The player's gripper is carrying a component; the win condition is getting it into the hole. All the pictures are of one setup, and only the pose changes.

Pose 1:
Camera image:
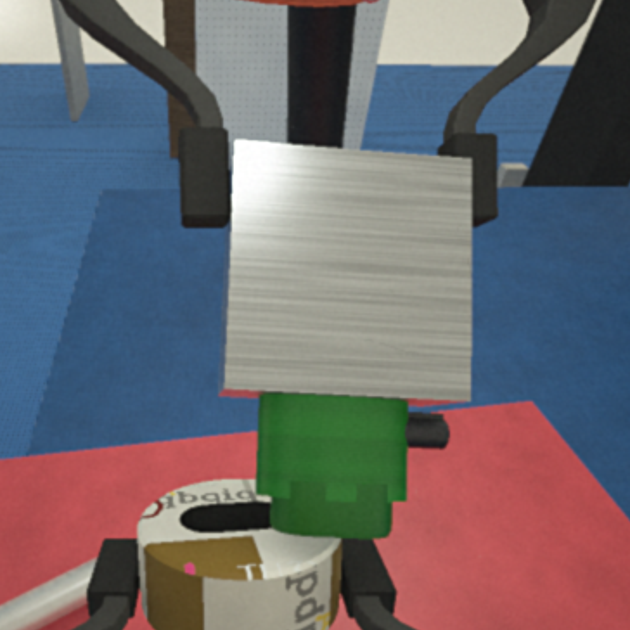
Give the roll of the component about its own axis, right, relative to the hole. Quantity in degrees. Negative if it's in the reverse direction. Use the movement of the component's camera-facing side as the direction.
-4

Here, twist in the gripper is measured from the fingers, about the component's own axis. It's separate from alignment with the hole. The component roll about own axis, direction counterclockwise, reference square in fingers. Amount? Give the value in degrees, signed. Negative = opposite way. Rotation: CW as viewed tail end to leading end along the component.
-3

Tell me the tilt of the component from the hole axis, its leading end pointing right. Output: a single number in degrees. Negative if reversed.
-1

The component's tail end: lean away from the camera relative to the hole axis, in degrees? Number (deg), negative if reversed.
18

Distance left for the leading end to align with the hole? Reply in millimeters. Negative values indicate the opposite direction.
17.9
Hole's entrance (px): (234, 516)

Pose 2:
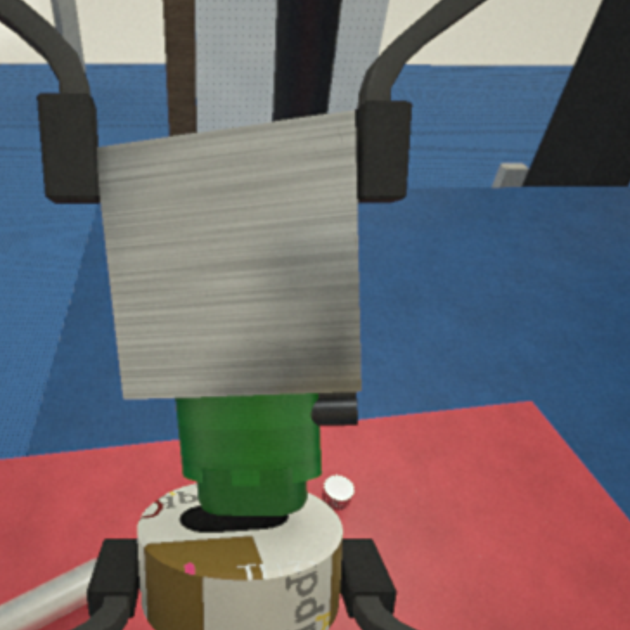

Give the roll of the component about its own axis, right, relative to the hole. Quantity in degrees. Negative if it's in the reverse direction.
-18

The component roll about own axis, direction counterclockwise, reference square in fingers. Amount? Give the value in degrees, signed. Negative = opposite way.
-18

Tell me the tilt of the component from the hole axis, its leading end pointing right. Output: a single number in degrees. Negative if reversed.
4

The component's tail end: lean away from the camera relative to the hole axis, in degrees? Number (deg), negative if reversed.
1

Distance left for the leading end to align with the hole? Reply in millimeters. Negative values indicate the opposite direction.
3.7
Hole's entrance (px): (234, 516)

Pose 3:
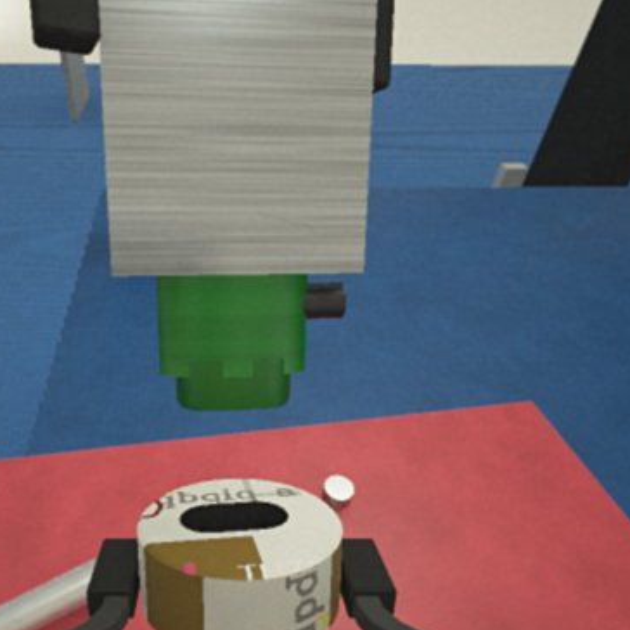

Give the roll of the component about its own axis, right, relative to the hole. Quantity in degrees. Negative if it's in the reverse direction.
0

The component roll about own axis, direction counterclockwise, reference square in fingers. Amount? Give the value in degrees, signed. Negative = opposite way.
-18

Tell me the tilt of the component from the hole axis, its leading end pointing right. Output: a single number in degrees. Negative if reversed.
0

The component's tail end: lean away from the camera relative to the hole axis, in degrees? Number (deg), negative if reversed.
0

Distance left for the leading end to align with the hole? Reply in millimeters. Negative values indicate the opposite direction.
0.0
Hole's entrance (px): (234, 516)
